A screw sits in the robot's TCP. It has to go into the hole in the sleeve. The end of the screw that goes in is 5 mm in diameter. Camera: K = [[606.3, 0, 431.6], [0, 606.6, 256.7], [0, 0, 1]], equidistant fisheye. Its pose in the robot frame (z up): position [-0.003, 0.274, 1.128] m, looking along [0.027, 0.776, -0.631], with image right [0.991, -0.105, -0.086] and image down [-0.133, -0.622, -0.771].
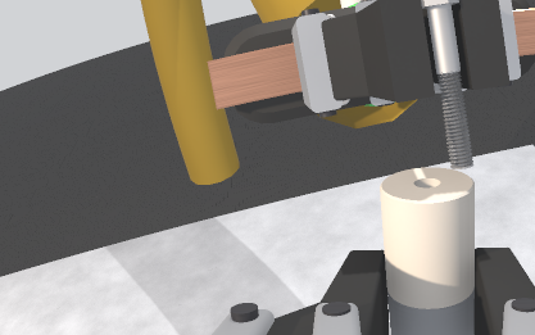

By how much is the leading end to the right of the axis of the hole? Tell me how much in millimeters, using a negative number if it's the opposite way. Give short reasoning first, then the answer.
Leading end at (462, 166), hole at (427, 182)
Gap along the axis ≈ 2.5 mm
Pushed straight in, it lands at (462, 178)
Its miss has a component of 35.3 px to the right
Scale that way ≈ 4.88 px/mm
Offset = 35.3 / 4.88 = 7.2 mm
Final answer: +7.2

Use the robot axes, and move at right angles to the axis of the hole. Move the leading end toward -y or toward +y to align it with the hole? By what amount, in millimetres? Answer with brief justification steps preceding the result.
Move to the right ≈ -7.2 mm, along [0.99, -0.11, -0.06]
Move further from the camera ≈ -2.2 mm, along [0.10, 0.98, -0.19]
y: -7.2 × -0.11 + -2.2 × 0.98 = -1.4 mm
Final answer: -y, 1.4 mm

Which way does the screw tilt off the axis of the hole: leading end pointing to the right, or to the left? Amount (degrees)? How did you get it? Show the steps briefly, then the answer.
Leading end at (462, 166)
30 mm back along its center line: (441, 21)
If it were straight, that would be at (460, 20)
The difference has a component of 18.7 px to the left
At about 5.18 px/mm, that's 18.7 / 5.18 = 3.6 mm
Its tail end leans asin(3.6 / 30) = 7° that way, so its leading end points to the right
Final answer: right, 7°

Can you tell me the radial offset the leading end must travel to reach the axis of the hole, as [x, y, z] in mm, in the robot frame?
[-7.4, -1.3, 0.8]

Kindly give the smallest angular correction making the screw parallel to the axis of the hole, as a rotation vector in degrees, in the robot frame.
[9, 6, -2]

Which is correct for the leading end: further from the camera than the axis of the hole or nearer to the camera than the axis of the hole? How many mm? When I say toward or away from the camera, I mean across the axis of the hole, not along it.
further, 2.2 mm

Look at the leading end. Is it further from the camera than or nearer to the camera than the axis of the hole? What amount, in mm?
further, 2.2 mm

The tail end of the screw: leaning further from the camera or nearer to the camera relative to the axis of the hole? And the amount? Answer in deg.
further, 8°

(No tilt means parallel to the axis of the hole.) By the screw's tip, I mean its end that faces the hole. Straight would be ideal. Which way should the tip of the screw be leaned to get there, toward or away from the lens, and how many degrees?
Away from the lens, 8°

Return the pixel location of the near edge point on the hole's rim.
(426, 187)

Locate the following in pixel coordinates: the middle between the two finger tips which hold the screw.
(446, 41)

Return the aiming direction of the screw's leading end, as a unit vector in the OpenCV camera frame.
[0.15, 0.93, 0.34]

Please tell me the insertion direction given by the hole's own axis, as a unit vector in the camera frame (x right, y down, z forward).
[0.03, 0.88, 0.47]

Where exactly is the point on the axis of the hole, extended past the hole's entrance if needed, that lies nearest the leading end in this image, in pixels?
(426, 171)
